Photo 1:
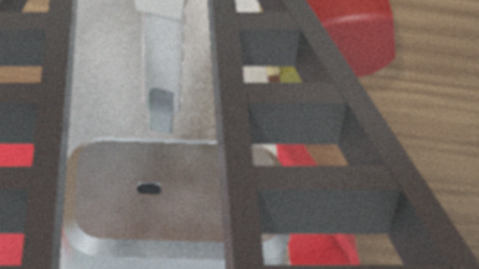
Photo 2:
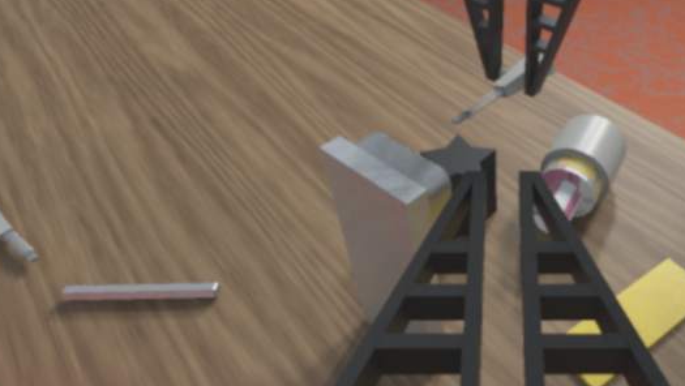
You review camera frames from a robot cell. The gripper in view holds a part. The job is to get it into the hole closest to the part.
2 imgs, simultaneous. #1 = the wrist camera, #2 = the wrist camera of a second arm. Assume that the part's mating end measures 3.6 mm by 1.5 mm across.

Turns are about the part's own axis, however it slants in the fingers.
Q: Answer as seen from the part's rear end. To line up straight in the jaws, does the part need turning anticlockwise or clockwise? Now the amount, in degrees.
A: Anticlockwise, 17°
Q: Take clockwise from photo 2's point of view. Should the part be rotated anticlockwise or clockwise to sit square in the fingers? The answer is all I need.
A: Clockwise
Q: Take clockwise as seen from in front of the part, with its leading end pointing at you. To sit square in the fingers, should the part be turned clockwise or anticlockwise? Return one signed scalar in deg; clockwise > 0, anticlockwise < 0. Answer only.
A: 17
